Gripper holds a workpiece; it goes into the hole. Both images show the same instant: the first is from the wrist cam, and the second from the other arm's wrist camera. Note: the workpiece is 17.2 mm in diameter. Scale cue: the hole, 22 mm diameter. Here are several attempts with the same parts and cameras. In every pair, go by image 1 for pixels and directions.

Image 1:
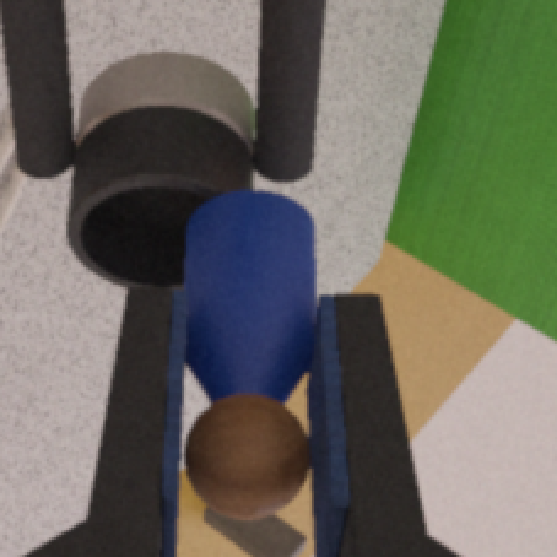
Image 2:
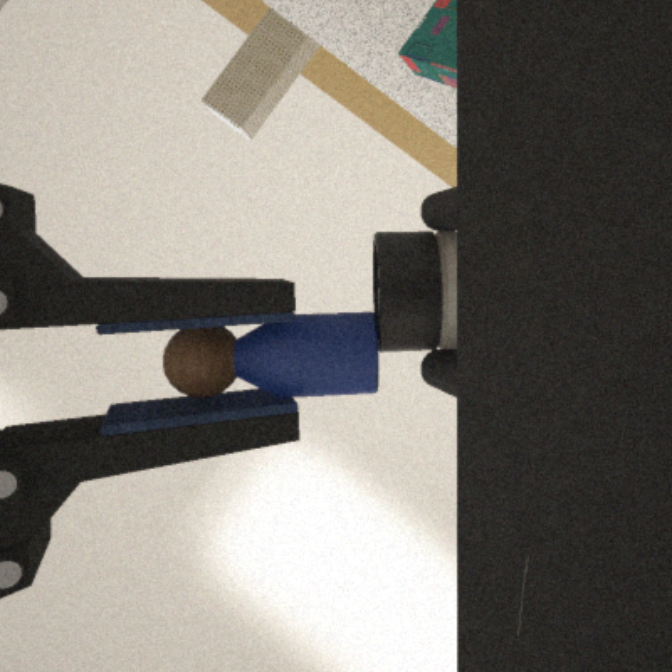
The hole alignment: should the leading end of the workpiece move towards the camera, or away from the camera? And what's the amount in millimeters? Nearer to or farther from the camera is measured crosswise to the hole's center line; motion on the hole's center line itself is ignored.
3.0 mm away
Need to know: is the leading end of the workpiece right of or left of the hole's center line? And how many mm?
12.6 mm right
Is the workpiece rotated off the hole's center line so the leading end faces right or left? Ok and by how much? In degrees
0.0°
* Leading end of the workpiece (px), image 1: (250, 229)
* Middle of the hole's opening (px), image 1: (158, 239)

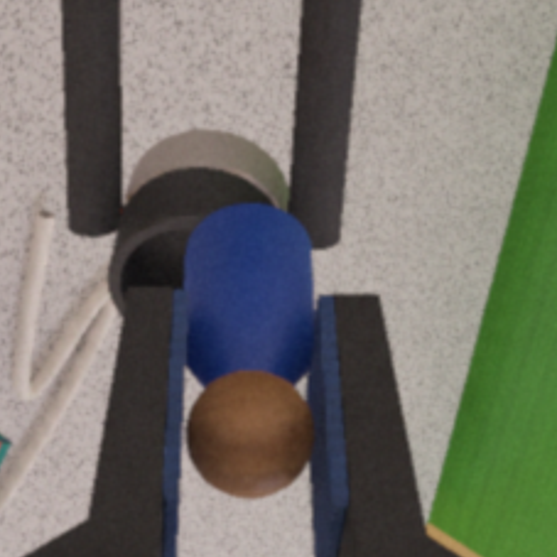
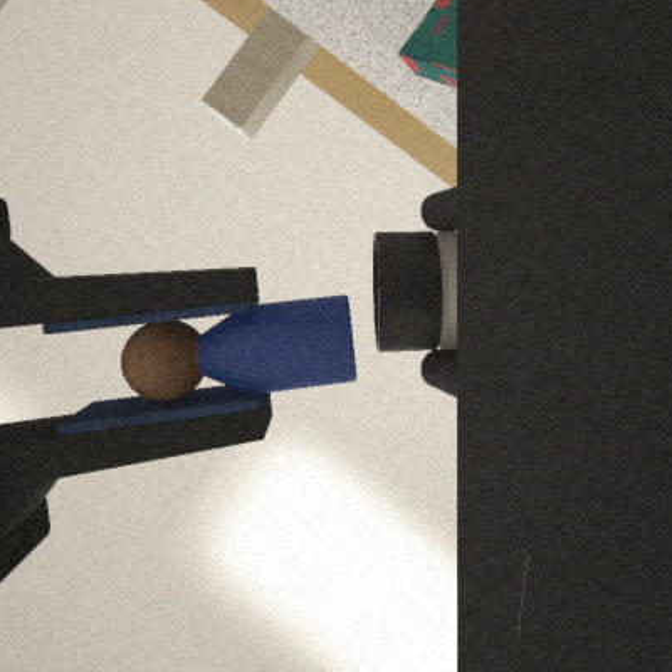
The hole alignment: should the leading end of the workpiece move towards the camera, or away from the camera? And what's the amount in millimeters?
12.2 mm away
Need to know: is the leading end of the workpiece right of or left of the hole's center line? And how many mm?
7.1 mm right
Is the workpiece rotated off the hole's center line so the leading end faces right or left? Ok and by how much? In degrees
4.5° left
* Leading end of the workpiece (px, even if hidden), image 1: (248, 252)
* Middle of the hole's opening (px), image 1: (192, 288)
